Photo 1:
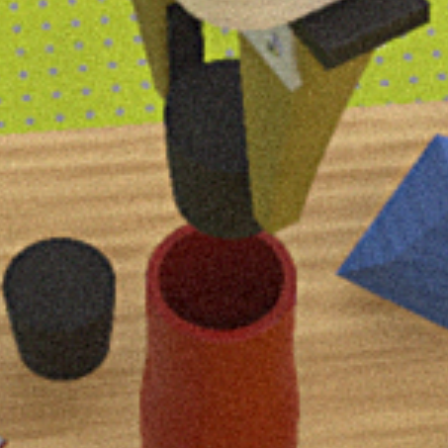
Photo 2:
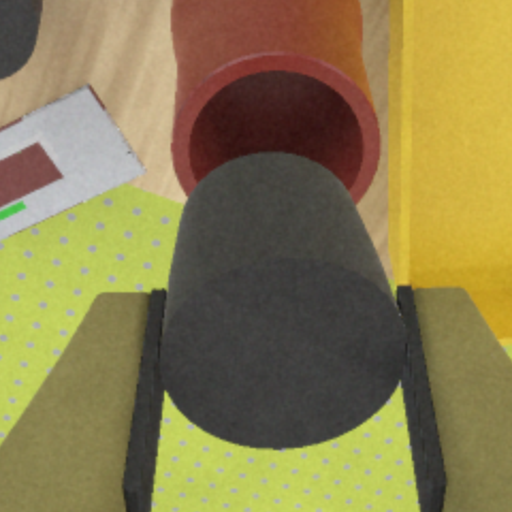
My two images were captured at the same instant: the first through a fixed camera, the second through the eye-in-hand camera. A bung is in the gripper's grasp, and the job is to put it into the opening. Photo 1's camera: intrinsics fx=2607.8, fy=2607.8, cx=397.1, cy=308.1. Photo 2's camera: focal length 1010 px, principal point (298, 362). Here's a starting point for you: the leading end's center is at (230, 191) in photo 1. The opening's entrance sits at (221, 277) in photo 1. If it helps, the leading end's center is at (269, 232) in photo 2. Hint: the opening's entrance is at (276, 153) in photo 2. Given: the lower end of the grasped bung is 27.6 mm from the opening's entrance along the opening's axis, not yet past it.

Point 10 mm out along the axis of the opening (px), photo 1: (221, 251)
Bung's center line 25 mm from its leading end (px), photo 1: (233, 121)

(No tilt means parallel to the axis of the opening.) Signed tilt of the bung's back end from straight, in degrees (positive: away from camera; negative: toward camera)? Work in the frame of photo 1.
-2°

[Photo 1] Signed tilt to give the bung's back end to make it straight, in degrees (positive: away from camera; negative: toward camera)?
+2°

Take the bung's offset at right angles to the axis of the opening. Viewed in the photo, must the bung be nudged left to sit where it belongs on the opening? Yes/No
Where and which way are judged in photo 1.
Yes
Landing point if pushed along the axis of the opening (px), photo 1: (228, 265)

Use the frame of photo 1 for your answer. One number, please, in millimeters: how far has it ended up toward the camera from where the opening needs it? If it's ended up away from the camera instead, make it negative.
-3 mm

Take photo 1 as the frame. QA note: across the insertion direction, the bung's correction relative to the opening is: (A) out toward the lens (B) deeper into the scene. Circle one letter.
A
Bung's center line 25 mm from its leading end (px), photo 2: (283, 348)
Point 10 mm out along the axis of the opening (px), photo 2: (279, 185)
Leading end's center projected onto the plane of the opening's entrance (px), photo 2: (263, 135)
